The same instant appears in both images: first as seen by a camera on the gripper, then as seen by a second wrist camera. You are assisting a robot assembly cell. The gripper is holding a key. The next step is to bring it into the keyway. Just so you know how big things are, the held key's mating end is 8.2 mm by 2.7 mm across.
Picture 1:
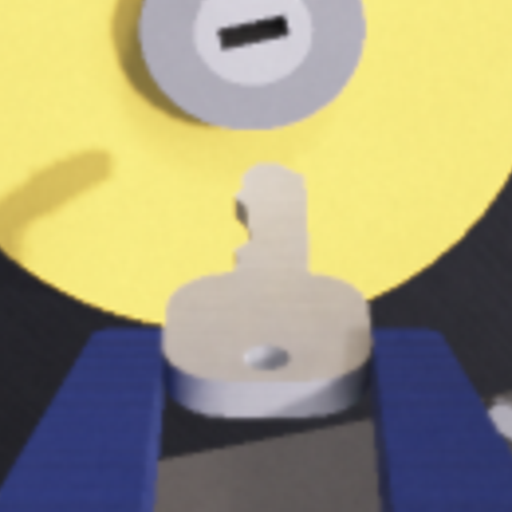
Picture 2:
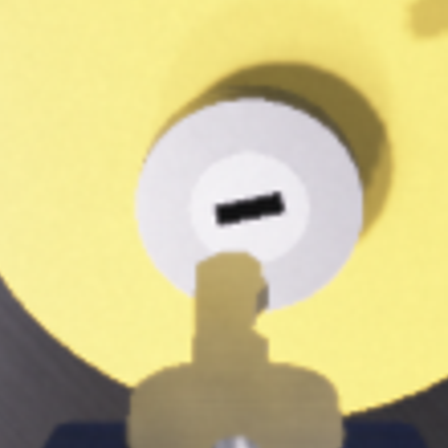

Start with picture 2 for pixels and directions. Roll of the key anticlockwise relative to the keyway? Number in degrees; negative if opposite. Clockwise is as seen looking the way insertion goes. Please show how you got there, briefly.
Across its tip, its midline runs from (223, 261) to (247, 261)
Matched to the keyway, that would run from (224, 264) to (246, 259)
So it's rolled about 13° clockwise
Answer: -13
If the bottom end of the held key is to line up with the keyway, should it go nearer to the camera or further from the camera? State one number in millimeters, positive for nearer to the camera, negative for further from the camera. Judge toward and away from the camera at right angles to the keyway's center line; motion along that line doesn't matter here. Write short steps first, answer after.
Picture 2: tip at (235, 261), keyway at (249, 209)
Picture 1: tip at (267, 175), keyway at (253, 32)
Let g be the gap along the axis, d the offset away from picture 2's camera, and s the offset to the right in picture 2
s ≈ -1.3 mm
In picture 2 it looks 5.6 mm out along the axis: 0.36 g + 0.93 d + 0.01 s = 5.6
In picture 1 it looks 15.4 mm out along the axis: 0.44 g - 0.89 d - 0.07 s = 15.4
Solving: g = 26.4 mm, d = -4.2 mm
Answer: -4.2
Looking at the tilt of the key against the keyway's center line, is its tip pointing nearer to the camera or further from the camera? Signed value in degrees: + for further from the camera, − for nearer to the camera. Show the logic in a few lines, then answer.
Tip at (235, 261)
30 mm back along its center line: (235, 413)
If it were straight, that would be at (227, 392)
The difference has a component of 21.0 px further from the camera
At about 9.88 px/mm, that's 21.0 / 9.88 = 2.1 mm
Its tail end leans asin(2.1 / 30) = 4° that way, so its tip points nearer to the camera
Answer: -4
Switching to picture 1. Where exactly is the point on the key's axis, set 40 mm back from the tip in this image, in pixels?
(267, 382)
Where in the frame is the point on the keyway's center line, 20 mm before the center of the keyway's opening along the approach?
(256, 113)
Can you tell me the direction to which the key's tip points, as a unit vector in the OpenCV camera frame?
[0.00, -0.49, 0.87]
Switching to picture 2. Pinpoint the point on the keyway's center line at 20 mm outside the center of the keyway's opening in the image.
(246, 275)
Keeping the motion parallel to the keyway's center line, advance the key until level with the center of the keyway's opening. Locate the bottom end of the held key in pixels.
(240, 175)
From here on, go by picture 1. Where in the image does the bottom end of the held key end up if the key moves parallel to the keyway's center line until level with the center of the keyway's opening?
(262, 63)
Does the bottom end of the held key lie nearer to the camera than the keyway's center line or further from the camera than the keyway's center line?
Further
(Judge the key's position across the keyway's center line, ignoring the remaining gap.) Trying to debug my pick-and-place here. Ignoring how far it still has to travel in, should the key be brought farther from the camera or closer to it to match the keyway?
Closer
